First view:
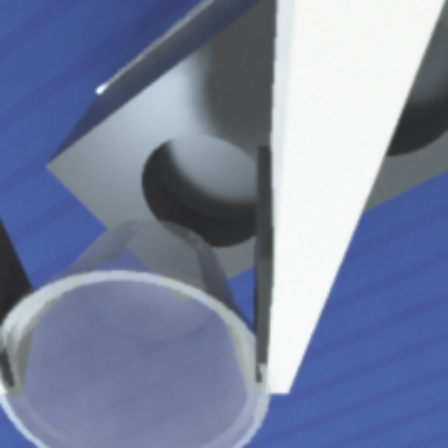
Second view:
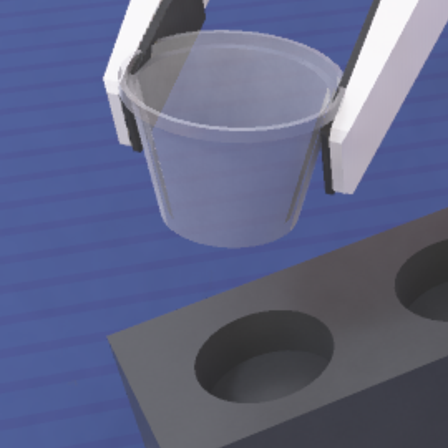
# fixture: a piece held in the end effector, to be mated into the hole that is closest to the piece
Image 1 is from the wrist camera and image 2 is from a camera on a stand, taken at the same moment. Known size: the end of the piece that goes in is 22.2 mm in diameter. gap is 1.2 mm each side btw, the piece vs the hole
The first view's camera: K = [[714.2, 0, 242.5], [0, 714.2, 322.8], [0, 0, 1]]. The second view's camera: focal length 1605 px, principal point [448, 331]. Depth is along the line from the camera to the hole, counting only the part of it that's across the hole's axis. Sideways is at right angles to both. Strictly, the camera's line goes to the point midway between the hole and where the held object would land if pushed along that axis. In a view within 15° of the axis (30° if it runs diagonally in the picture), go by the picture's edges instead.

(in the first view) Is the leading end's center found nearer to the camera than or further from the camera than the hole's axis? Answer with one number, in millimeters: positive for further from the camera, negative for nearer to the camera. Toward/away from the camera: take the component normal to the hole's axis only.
-2.3

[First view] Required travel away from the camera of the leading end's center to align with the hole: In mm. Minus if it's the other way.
2.3

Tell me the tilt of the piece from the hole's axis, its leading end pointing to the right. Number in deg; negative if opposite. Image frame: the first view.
-7.2

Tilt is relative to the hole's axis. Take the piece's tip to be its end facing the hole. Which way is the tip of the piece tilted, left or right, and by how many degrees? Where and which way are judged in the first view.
Left, 7.2 degrees

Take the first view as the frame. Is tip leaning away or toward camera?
away

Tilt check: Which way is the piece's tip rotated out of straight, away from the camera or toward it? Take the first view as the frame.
The tip is rotated 12.2° away from the camera.
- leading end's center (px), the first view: [153, 283]
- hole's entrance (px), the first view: [205, 194]
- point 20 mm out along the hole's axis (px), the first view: [175, 263]
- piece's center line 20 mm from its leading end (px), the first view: [136, 367]
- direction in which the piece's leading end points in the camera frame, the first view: [0.01, -0.59, 0.80]
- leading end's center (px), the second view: [230, 211]
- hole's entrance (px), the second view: [264, 355]
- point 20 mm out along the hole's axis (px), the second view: [239, 263]
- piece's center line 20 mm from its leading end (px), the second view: [232, 100]
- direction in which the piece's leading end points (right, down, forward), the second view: [-0.10, 0.82, 0.56]
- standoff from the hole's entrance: 28.4 mm
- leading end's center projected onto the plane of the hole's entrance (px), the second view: [265, 344]
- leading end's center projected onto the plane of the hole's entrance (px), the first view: [200, 181]
